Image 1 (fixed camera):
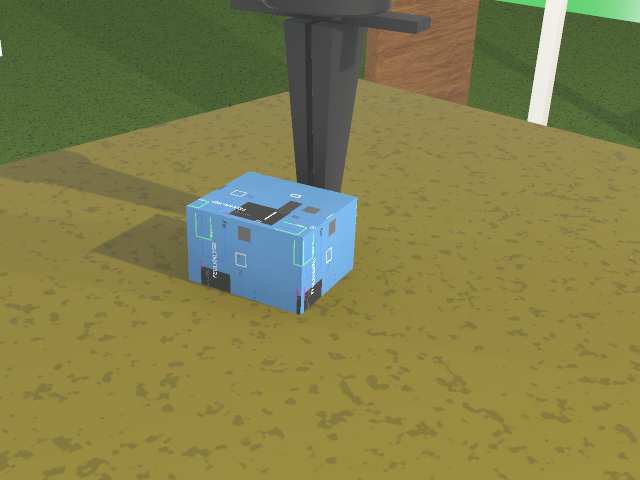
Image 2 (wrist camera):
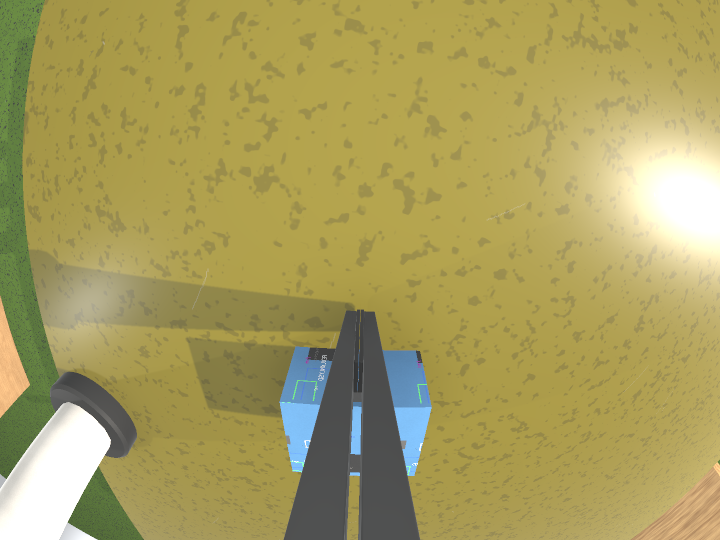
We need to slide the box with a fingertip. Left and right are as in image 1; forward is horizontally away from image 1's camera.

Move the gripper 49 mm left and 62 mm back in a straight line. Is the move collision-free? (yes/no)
no
